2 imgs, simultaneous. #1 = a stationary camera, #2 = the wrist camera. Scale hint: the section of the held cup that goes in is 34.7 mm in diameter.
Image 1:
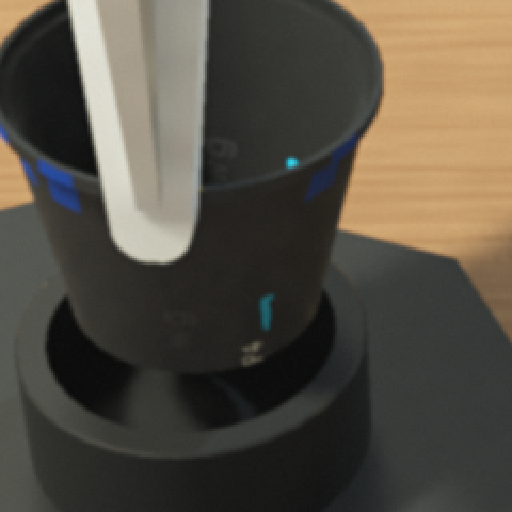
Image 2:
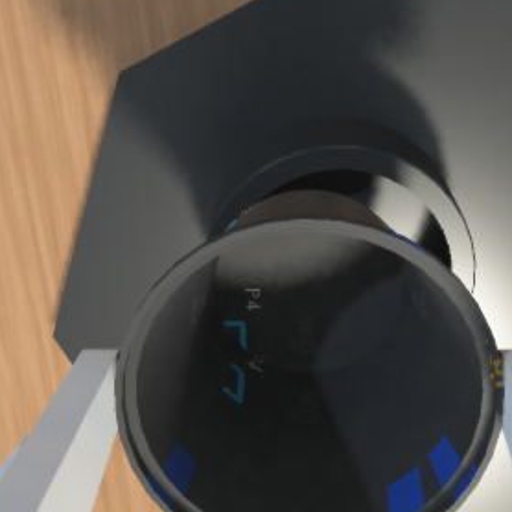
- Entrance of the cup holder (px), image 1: (190, 331)
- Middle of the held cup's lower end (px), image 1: (196, 290)
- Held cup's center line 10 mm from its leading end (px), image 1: (193, 234)
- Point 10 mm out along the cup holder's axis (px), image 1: (185, 276)
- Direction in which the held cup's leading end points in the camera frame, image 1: [0.00, 0.81, 0.59]
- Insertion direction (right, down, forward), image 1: [0.04, 0.80, 0.60]
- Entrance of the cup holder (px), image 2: (339, 276)
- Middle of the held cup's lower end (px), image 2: (308, 284)
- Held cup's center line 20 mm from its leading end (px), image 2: (309, 340)
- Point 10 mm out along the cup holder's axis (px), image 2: (342, 304)
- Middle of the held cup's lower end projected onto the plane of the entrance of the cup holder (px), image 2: (308, 277)
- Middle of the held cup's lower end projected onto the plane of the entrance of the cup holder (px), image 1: (198, 305)
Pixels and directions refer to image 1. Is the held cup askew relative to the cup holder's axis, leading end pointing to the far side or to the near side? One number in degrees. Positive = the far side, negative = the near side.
-1
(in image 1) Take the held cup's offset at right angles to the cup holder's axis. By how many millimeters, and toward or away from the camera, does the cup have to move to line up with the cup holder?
5.3 mm toward the camera.
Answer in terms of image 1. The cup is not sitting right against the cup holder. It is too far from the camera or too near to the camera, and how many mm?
Too far from the camera, by 5.3 mm.
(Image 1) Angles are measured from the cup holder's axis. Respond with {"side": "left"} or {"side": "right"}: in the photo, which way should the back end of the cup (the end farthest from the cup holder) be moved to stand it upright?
{"side": "left"}
